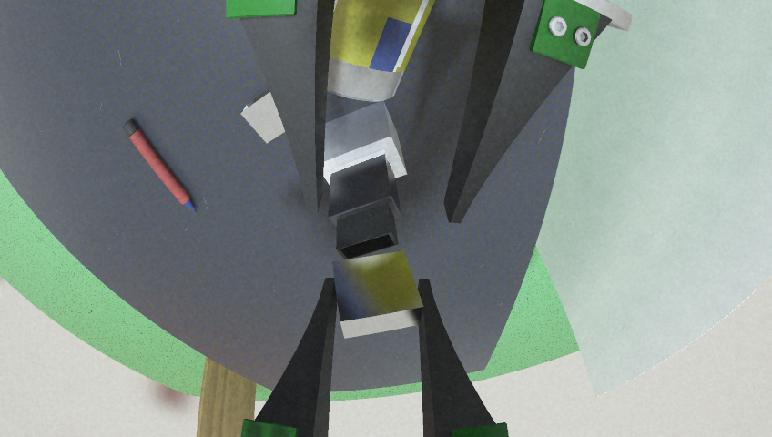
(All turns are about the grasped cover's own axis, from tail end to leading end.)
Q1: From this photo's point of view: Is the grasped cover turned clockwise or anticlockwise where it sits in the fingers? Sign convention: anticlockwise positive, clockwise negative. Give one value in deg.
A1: 1
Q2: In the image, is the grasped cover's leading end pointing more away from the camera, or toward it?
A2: away
